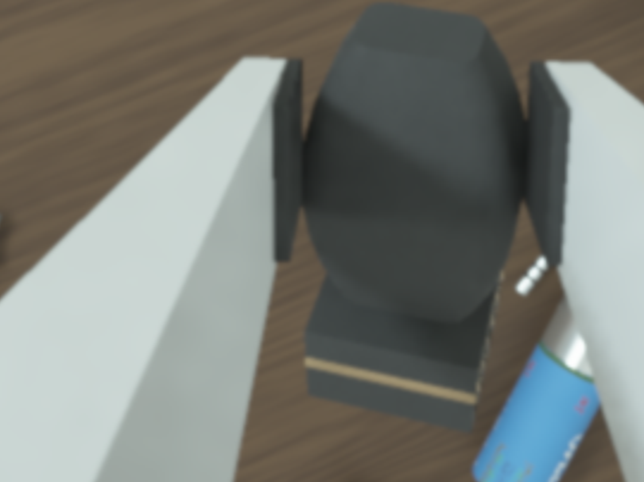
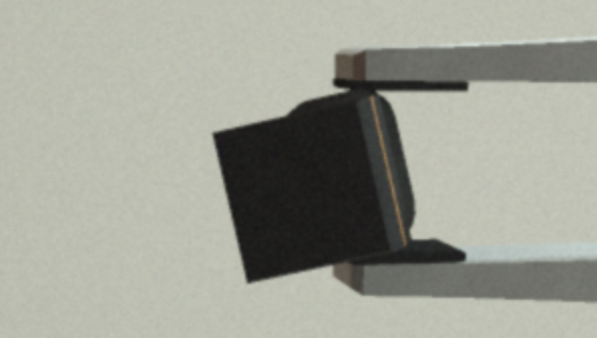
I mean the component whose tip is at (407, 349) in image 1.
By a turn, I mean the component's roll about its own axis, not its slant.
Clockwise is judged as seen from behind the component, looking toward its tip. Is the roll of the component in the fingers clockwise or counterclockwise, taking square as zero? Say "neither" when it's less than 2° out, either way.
Clockwise

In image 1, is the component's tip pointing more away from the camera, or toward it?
Away
